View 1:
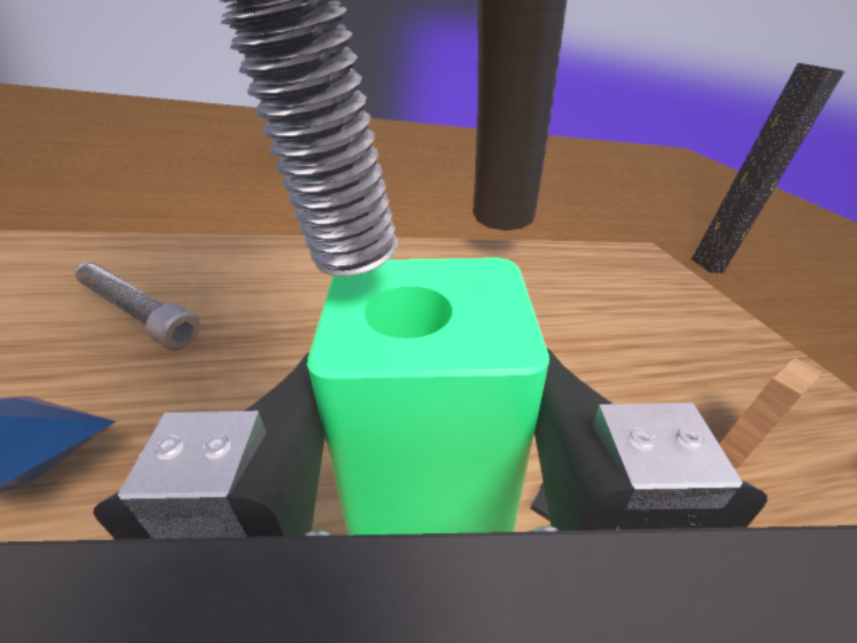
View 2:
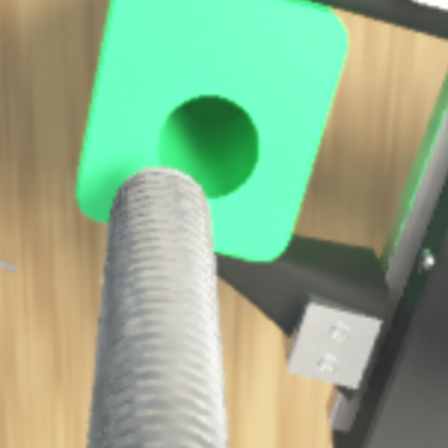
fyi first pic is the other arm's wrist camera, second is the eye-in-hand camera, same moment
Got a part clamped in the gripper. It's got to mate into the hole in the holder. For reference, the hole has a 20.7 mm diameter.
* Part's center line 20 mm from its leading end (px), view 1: [331, 169]

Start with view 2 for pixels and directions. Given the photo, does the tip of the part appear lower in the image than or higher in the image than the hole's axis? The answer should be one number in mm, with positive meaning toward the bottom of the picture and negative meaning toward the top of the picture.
+10
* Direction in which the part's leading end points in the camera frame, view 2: [0.00, -0.63, 0.78]
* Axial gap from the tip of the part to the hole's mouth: 12 mm
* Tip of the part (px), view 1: [356, 252]
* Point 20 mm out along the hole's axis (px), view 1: [404, 232]
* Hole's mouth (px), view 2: [208, 148]
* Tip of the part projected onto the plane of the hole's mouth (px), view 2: [164, 196]

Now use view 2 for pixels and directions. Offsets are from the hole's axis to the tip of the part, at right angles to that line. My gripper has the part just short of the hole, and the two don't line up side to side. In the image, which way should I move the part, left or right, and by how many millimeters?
Right, 9 mm

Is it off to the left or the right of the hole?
left
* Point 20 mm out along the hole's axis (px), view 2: [206, 173]

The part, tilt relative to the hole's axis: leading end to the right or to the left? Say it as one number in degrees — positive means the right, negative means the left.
-3.5
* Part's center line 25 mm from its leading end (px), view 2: [159, 274]
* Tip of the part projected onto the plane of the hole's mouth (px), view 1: [361, 295]
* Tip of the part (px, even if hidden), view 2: [160, 212]
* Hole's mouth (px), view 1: [408, 310]

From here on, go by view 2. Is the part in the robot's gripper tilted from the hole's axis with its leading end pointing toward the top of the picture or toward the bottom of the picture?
Up

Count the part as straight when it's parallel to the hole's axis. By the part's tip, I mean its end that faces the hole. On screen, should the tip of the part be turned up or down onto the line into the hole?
down

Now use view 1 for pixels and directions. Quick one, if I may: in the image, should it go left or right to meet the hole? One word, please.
right

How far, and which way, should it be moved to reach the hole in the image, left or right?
11 mm right
